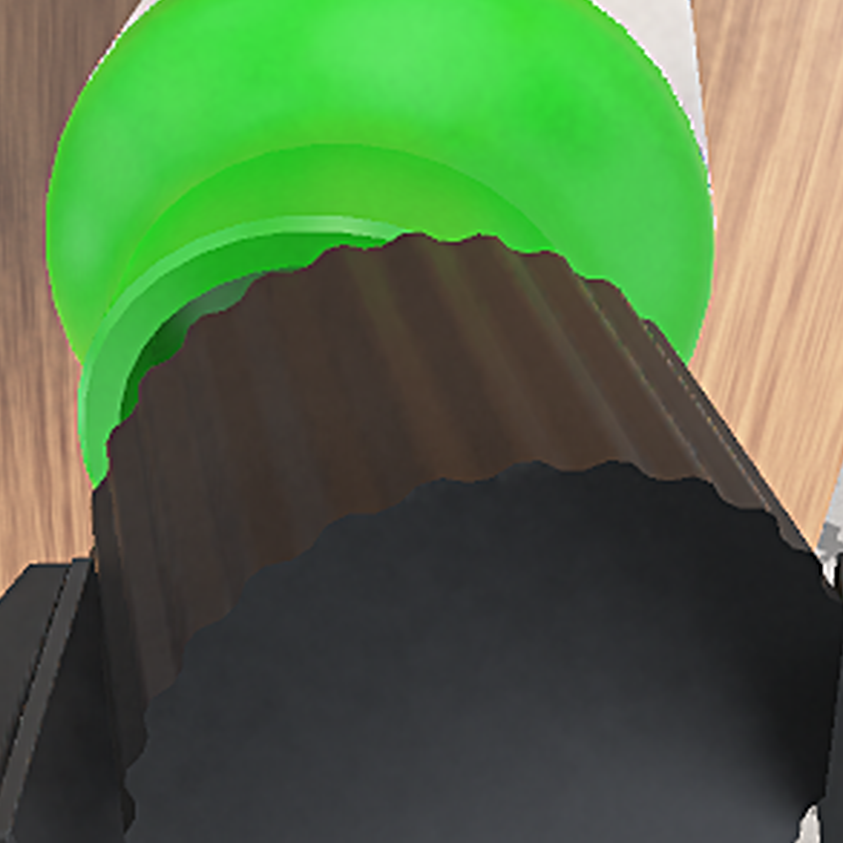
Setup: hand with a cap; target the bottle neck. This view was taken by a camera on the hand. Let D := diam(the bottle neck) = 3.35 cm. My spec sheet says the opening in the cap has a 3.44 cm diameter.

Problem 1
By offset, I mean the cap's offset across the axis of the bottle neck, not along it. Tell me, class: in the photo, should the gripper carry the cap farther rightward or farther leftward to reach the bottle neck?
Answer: It should carry it farther leftward.

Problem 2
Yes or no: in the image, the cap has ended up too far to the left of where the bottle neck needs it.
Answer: No

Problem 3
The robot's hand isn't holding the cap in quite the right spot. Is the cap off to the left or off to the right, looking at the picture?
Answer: It's off to the right.

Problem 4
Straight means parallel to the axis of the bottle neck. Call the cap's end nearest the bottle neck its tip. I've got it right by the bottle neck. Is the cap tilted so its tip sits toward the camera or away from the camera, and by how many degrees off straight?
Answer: Tip away from the camera, 6.3°

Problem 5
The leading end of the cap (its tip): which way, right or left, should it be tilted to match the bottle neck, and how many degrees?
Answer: Right, 16.9°

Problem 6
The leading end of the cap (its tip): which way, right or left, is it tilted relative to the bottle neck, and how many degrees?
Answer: Left, 16.9°

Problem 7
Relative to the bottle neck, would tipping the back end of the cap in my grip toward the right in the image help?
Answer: No
